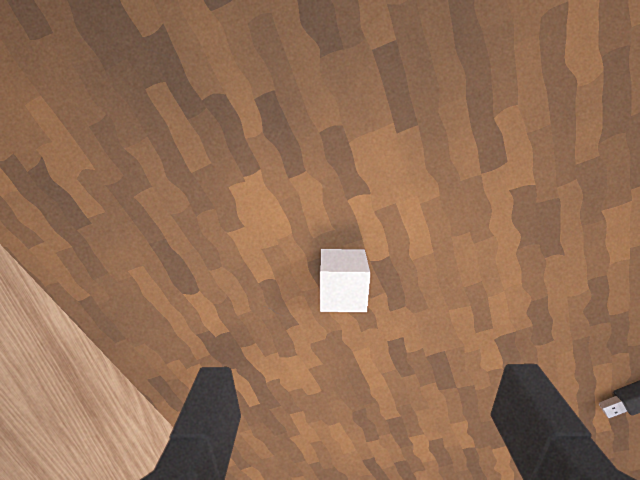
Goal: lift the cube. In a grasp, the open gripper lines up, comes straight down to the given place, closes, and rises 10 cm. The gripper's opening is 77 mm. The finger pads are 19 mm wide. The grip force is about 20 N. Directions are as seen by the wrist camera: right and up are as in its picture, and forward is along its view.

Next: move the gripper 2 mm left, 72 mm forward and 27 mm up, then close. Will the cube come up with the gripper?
Yes.
